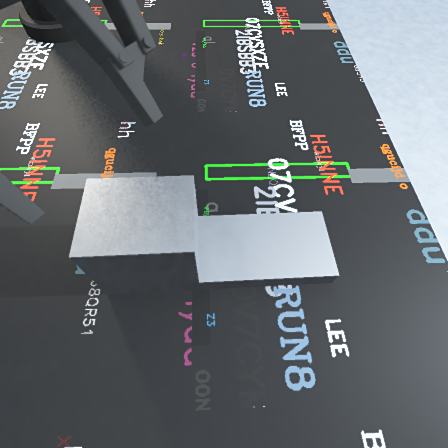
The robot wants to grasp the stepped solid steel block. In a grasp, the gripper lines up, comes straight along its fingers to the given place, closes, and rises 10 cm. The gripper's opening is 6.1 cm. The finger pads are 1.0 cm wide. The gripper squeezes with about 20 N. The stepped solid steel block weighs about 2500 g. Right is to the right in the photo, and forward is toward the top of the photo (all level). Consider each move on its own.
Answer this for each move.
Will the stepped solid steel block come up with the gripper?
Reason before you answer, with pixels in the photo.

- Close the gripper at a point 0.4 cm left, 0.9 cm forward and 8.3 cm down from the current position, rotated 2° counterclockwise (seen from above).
Open fingertips: [106, 271] and [166, 206]
Their height above the table: 3.0 cm
Way in: a finger hits the stepped solid steel block at [83, 251].
Answer: No

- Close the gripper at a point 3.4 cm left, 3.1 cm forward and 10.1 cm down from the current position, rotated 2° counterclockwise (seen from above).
Open fingertips: [79, 253] and [135, 196]
Their height above the table: 1.2 cm
Way in: clear.
The fingers overlap it by 0.2 cm from their tips.
They meet a corner or a slope.
That's too steep for friction to hold.
Answer: No
